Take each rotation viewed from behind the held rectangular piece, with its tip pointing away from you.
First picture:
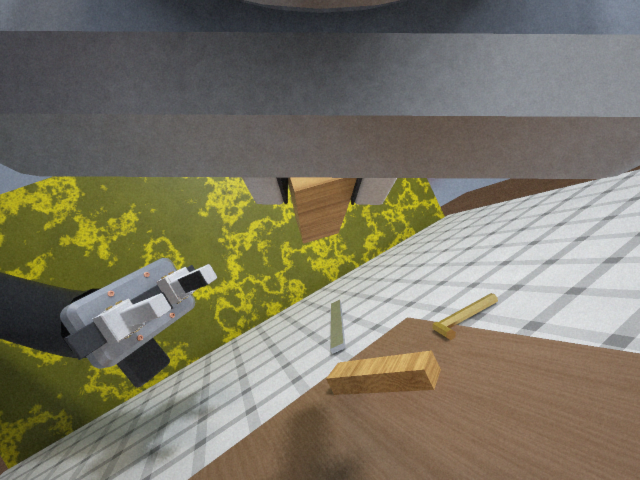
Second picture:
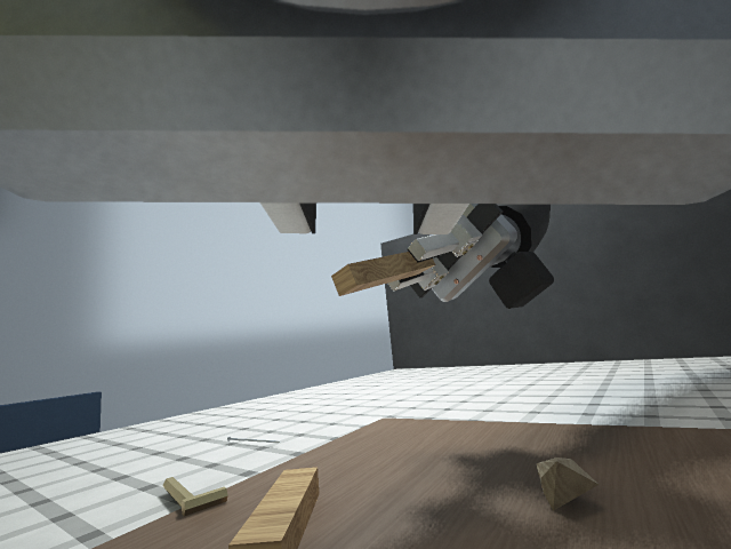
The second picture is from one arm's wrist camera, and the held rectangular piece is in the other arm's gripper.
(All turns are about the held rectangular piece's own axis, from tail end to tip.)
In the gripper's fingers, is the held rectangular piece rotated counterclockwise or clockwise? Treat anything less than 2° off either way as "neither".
Counterclockwise
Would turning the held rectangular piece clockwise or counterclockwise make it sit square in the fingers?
Clockwise
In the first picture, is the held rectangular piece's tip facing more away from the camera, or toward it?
Away
